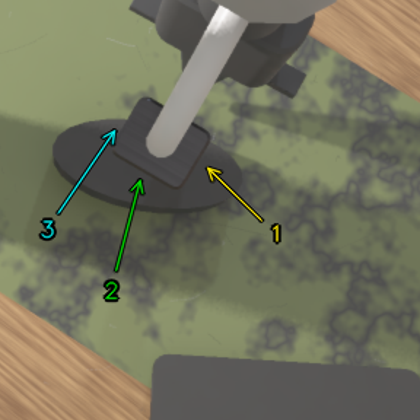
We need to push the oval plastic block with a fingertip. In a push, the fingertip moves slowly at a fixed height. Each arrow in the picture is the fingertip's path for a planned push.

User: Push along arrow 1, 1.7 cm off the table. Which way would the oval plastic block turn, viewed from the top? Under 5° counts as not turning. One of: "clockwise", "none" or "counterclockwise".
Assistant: counterclockwise
